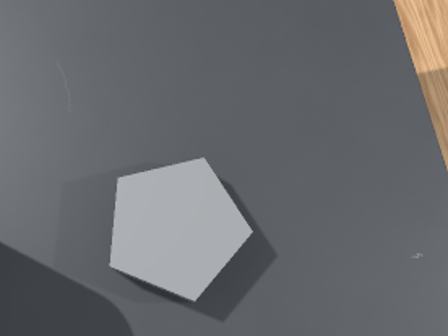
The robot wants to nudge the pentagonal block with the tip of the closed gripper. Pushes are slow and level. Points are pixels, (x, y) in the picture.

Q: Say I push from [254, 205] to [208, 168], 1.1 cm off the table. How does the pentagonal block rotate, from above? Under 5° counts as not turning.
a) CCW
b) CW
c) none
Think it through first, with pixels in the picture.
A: In the picture, it goes mostly left.
The center of mass is at [175, 229].
The push's line passes above the center of mass.
Pushing left, above the center of mass, turns it counterclockwise.
Answer: a
